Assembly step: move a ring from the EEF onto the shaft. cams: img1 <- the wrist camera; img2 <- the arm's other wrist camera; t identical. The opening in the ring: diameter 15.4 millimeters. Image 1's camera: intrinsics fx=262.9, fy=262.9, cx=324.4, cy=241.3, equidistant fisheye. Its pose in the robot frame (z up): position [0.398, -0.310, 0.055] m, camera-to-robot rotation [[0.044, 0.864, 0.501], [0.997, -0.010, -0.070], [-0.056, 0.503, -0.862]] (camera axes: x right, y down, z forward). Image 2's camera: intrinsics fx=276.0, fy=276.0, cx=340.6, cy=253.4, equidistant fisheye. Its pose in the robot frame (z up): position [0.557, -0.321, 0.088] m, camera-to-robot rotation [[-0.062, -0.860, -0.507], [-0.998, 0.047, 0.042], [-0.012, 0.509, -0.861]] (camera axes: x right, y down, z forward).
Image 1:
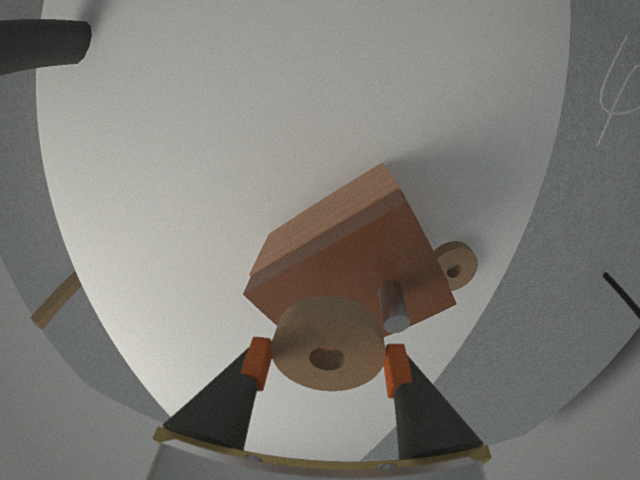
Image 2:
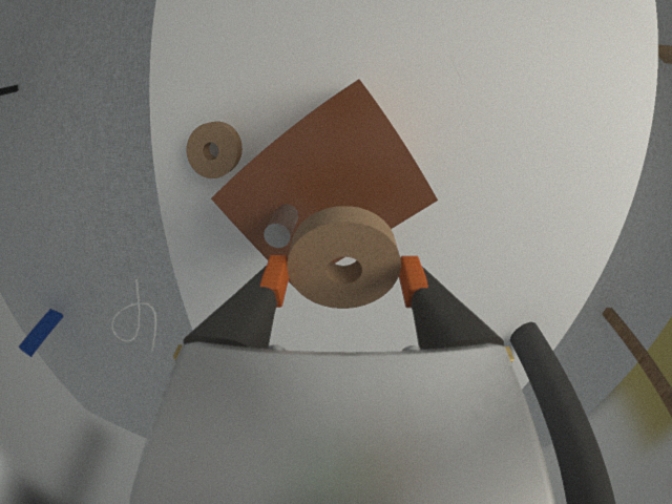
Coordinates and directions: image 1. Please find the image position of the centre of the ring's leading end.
[329, 338]
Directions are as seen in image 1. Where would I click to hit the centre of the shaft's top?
[396, 324]
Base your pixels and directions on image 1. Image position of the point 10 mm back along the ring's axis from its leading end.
[327, 354]
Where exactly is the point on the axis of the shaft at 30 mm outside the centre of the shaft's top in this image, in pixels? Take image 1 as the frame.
[406, 375]
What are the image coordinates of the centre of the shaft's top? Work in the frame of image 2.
[277, 235]
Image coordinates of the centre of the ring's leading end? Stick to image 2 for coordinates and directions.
[343, 252]
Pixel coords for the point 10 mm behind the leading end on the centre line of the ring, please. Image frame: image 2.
[344, 266]
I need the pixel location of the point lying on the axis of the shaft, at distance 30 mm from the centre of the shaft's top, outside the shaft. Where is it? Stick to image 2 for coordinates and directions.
[261, 269]
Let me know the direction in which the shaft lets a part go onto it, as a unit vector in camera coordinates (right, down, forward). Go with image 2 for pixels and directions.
[0.01, -0.51, 0.86]
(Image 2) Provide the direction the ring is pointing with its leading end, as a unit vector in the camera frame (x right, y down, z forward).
[-0.02, -0.61, 0.79]
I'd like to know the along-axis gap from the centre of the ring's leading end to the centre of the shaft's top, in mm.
11.9
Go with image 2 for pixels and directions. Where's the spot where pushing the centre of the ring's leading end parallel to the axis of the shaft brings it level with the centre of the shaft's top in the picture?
[343, 240]
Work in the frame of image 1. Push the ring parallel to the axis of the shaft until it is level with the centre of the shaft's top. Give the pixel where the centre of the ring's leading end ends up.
[330, 319]
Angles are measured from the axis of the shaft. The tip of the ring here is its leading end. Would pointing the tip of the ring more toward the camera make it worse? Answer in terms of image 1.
No
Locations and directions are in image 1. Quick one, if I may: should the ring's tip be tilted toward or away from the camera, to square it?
Toward
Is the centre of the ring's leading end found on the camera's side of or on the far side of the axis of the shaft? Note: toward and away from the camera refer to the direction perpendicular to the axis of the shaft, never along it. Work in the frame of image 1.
camera's side
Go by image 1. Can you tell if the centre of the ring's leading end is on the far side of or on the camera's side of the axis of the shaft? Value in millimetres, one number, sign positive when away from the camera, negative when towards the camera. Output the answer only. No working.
-8.1
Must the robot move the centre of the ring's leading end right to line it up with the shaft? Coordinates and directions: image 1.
yes
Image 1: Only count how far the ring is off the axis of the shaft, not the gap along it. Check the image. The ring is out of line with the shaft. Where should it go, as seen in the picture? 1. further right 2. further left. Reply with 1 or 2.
1
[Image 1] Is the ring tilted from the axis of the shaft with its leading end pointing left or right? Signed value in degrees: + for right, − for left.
0
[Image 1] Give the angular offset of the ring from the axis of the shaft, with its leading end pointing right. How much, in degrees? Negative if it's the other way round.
0
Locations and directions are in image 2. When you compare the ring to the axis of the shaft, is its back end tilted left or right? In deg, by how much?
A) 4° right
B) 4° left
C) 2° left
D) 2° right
A
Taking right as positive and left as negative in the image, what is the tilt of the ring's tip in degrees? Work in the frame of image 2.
-4°
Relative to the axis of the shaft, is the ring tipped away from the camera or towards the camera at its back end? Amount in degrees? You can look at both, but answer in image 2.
7° away
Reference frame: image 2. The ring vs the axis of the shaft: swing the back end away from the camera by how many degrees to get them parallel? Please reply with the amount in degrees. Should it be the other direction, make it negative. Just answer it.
-7
